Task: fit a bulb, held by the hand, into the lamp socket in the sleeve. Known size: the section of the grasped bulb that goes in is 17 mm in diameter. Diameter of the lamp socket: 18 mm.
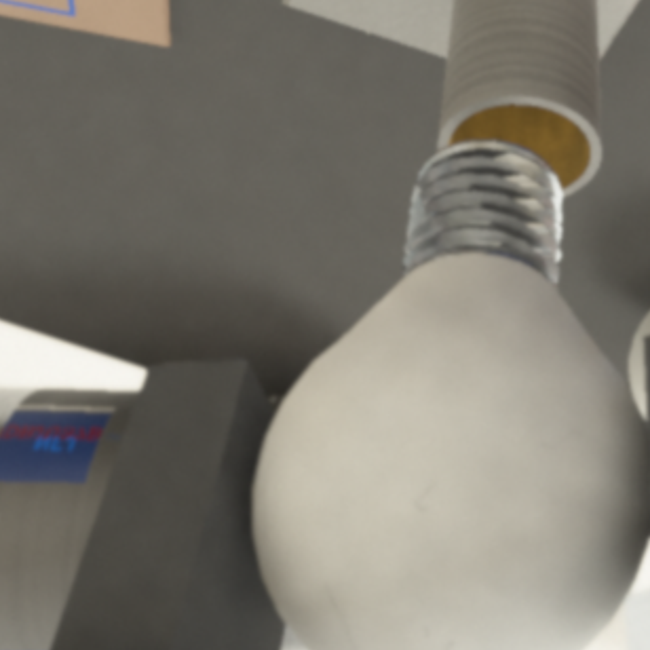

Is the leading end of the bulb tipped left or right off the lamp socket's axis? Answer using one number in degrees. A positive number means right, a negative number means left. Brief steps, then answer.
Leading end at (489, 186)
50 mm back along its center line: (451, 621)
If it were straight, that would be at (462, 631)
The difference has a component of 10.7 px left
At about 11.93 px/mm, that's 10.7 / 11.93 = 0.9 mm
Its rear end leans asin(0.9 / 50) = 1° that way, so its leading end points right
=> 1

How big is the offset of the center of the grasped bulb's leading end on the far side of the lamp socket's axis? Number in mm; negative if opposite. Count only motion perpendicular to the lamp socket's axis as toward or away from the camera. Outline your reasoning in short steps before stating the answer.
Leading end at (489, 186), lamp socket at (520, 153)
Gap along the axis ≈ 9.6 mm
Pushed straight in, it lands at (493, 125)
Its miss has a component of 26.2 px toward the camera
Scale that way ≈ 5.39 px/mm
Offset = 26.2 / 5.39 = 4.9 mm
=> -4.9

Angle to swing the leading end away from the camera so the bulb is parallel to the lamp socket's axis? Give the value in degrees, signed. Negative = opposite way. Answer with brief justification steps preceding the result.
If it were straight, the bulb would be seen about 51° from end-on
It's seen about 48° from end-on
Its rear end leans 51 - 48 = 3° toward the camera, so its leading end points away from the camera
=> -3

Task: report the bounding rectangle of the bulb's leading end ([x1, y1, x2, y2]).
[422, 139, 555, 228]

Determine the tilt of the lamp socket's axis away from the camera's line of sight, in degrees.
49

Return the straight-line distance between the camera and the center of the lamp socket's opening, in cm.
13.1 cm

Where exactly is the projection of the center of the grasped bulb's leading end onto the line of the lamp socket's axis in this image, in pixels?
(518, 213)

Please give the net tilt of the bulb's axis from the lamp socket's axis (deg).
3
